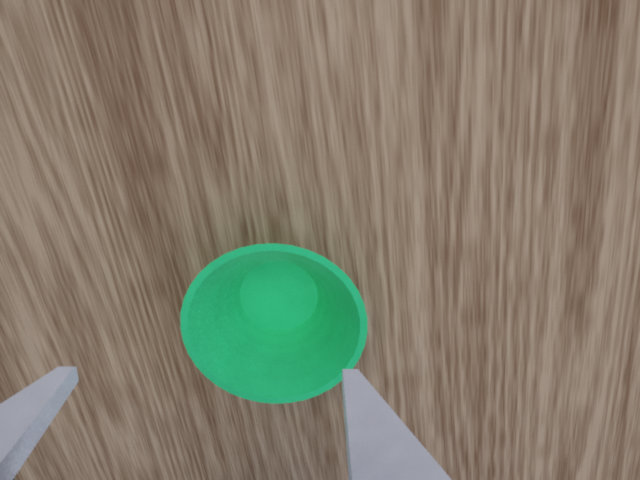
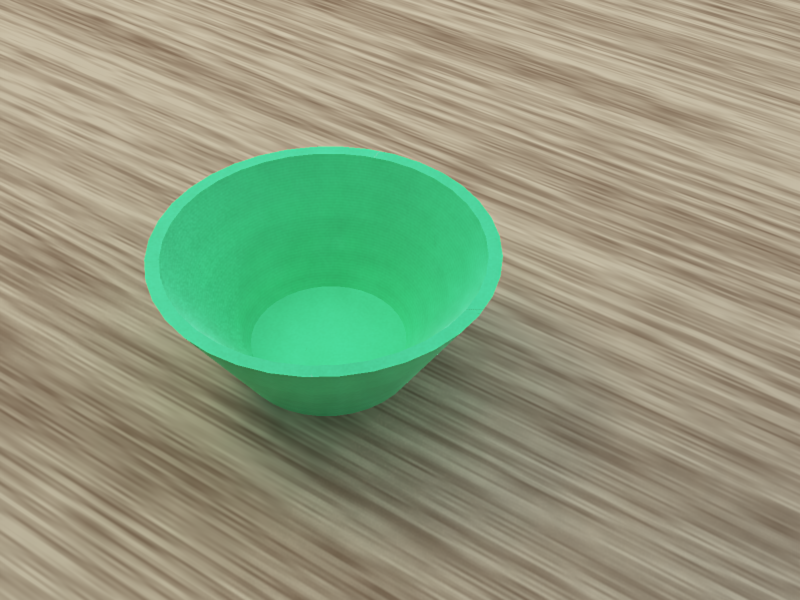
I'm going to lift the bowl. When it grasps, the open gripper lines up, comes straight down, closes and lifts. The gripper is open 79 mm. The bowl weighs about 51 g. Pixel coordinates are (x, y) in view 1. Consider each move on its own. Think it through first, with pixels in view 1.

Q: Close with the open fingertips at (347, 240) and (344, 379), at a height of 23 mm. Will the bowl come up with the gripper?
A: Way in: clear.
The fingers overlap it by 12 mm from their tips.
They meet a corner or a slope.
That's too steep for friction to hold.
Answer: No

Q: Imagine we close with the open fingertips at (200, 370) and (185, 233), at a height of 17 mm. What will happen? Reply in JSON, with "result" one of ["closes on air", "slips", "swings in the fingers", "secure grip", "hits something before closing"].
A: Way in: clear.
The fingers overlap it by 18 mm from their tips.
They meet a corner or a slope.
That's too steep for friction to hold.
Answer: {"result": "slips"}
